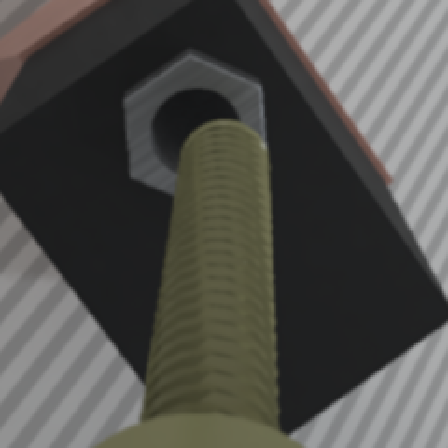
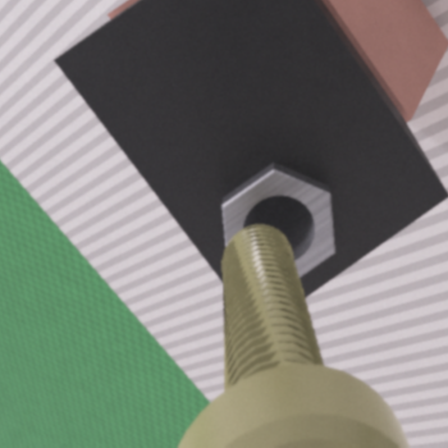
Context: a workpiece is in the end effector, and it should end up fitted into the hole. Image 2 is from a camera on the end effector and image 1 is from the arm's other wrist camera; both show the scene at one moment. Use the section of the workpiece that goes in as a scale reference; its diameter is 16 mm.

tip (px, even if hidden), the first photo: (225, 159)
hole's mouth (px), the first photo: (196, 132)
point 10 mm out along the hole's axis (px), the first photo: (197, 154)
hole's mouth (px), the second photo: (279, 230)
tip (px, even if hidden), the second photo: (257, 258)
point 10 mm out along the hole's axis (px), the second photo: (279, 251)
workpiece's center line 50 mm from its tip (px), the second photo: (277, 393)
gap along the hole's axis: 12.5 mm
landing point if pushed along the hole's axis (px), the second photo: (258, 231)
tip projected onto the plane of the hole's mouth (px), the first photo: (221, 131)

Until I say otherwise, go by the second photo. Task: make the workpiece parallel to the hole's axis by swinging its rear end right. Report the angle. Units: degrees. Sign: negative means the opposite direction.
-5

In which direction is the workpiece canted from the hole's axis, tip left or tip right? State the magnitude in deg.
left, 5°

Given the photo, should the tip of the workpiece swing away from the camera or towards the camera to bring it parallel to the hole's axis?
towards
